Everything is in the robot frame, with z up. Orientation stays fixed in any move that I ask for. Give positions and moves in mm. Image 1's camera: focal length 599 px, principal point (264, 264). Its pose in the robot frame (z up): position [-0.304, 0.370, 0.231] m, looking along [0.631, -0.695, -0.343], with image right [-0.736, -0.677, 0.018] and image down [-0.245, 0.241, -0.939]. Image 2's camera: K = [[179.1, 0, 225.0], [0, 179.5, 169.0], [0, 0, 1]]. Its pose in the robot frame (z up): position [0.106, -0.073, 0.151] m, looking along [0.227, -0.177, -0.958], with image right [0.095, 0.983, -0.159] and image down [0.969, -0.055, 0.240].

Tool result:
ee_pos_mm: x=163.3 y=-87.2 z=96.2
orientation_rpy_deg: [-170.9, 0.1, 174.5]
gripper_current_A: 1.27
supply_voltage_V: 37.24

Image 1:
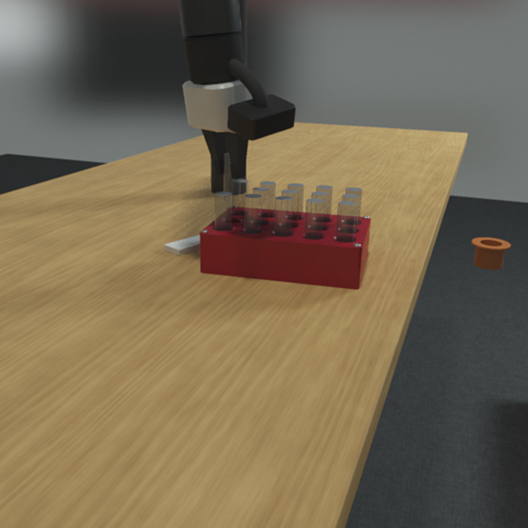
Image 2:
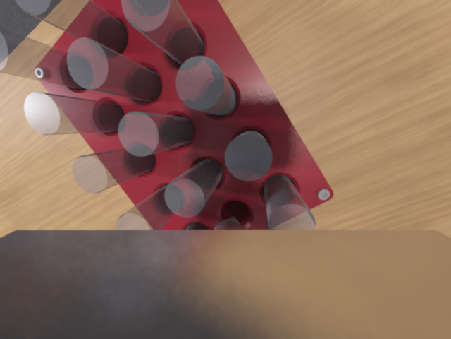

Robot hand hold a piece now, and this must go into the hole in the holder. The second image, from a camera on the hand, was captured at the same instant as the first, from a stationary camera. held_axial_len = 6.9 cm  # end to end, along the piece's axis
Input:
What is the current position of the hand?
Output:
x=163.3 y=-87.2 z=96.2

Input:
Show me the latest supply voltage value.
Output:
37.24 V
